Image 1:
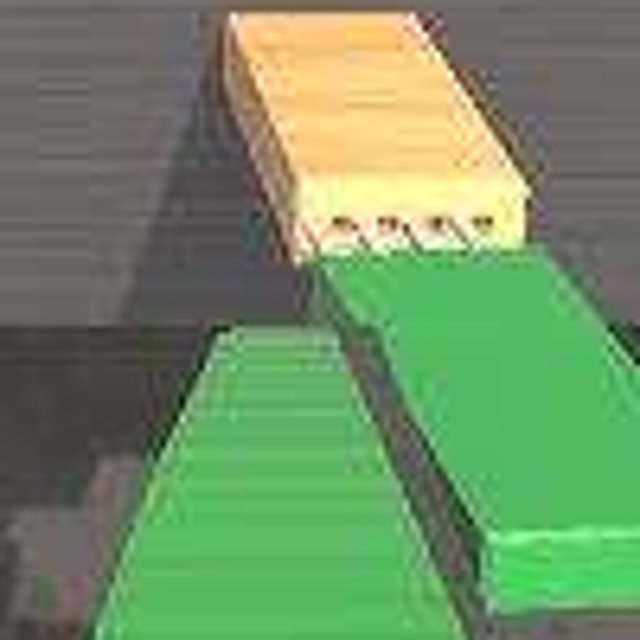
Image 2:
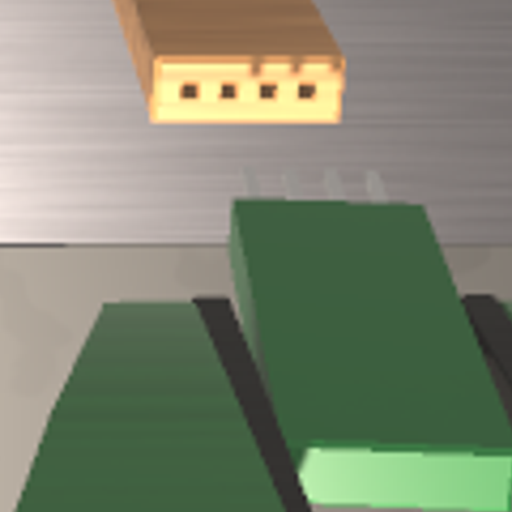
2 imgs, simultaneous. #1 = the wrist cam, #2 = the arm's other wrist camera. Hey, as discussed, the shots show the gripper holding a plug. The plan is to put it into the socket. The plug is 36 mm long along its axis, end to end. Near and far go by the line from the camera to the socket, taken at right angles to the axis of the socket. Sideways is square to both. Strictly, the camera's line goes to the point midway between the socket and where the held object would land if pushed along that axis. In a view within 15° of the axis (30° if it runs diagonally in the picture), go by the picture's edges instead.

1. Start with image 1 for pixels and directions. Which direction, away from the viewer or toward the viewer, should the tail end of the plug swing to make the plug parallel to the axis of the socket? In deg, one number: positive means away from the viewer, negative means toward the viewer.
-4
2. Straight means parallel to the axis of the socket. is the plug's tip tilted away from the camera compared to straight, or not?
no
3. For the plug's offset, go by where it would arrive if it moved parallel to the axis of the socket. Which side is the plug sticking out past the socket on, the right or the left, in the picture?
left
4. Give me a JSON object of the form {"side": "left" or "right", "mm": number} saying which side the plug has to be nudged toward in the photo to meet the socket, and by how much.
{"side": "right", "mm": 1.2}
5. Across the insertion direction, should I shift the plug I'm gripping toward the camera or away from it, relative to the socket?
I should shift it away from the camera.
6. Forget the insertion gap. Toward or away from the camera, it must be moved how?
Away from the camera
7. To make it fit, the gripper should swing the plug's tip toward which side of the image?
Right
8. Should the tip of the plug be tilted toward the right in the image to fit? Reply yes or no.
yes
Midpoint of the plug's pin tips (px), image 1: (382, 221)
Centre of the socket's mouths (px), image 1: (411, 227)
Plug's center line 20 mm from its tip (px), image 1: (500, 394)
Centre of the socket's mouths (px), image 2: (248, 91)
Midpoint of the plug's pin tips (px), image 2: (309, 174)
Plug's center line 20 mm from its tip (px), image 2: (352, 325)
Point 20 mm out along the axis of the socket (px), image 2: (311, 232)
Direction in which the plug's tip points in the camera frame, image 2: [0.07, -0.37, 0.93]
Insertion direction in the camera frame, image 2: [-0.02, -0.40, 0.92]
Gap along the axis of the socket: 6.5 mm
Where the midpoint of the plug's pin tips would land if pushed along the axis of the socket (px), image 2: (289, 131)
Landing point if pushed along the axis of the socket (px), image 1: (361, 178)
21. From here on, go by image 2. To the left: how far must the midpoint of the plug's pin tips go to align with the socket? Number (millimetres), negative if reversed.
1.3
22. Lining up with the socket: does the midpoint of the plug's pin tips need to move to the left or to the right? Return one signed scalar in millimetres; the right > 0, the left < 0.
-1.3
